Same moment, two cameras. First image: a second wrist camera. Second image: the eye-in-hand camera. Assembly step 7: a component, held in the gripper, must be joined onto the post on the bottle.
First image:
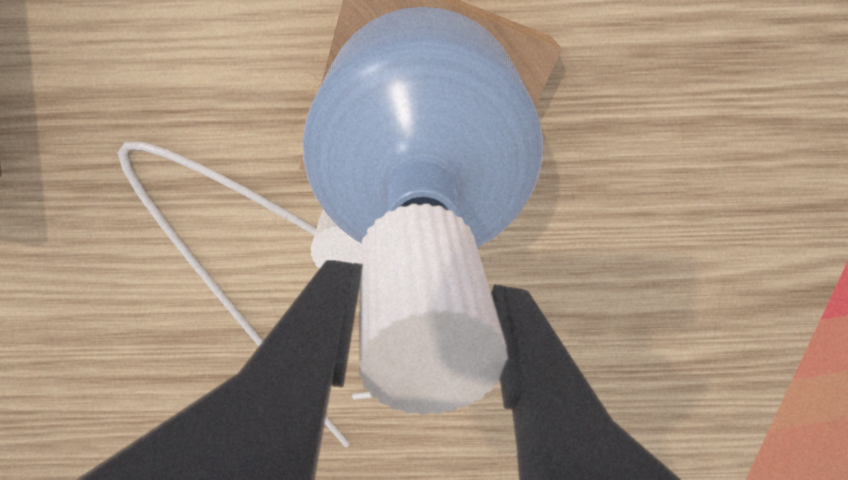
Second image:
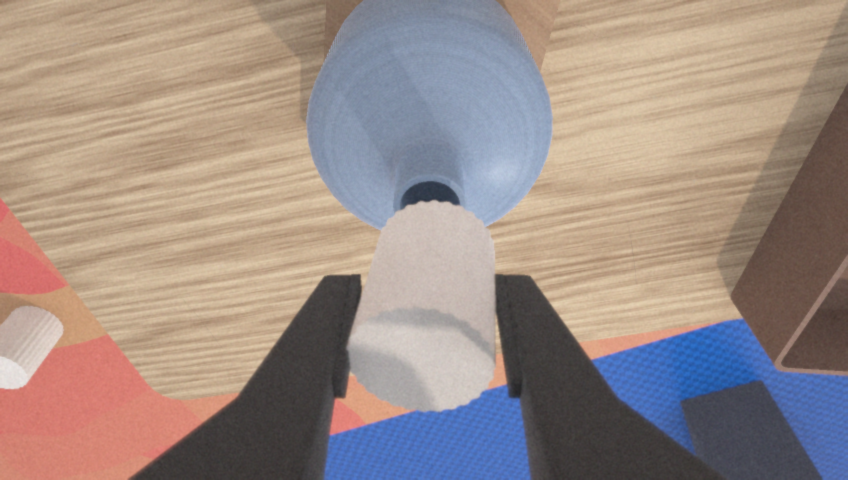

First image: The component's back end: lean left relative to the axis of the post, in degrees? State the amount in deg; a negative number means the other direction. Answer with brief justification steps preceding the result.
Leading end at (418, 253)
30 mm back along its center line: (433, 366)
If it were straight, that would be at (416, 361)
The difference has a component of 17.2 px right
At about 6.4 px/mm, that's 17.2 / 6.4 = 2.7 mm
Its back end leans asin(2.7 / 30) = 5° that way, so its leading end points left
=> -5

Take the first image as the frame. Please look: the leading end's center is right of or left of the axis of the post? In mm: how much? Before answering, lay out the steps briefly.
Leading end at (418, 253), post at (422, 223)
Gap along the axis ≈ 14.4 mm
Pushed straight on, it lands at (418, 217)
Its miss has a component of 4.2 px left
Scale that way ≈ 4.46 px/mm
Offset = 4.2 / 4.46 = 0.9 mm
=> left, 0.9 mm

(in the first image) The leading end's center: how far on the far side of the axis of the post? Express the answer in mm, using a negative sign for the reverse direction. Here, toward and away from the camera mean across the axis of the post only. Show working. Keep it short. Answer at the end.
The first image: leading end at (418, 253), post at (422, 223)
The second image: leading end at (436, 250), post at (430, 207)
Let g be the gap along the axis, d the offset away from the first image's camera, and s the offset to the right in the first image
s ≈ -0.9 mm
In the first image it looks 6.2 mm out along the axis: 0.51 g + 0.86 d + 0.01 s = 6.2
In the second image it looks 8.7 mm out along the axis: 0.54 g - 0.83 d + 0.14 s = 8.7
Solving: g = 14.4 mm, d = -1.3 mm
=> -1.3

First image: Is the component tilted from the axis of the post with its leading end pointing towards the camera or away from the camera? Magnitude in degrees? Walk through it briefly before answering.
If it were straight, the component would be seen about 34° from end-on
It's seen about 36° from end-on
Its back end leans 36 - 34 = 2° away from the camera, so its leading end points towards the camera
=> towards, 2°
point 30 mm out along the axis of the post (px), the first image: (422, 308)
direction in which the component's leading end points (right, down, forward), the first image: [-0.10, -0.57, 0.82]
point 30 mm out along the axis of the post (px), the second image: (430, 299)
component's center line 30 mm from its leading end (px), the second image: (420, 362)
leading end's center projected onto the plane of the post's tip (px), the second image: (435, 211)
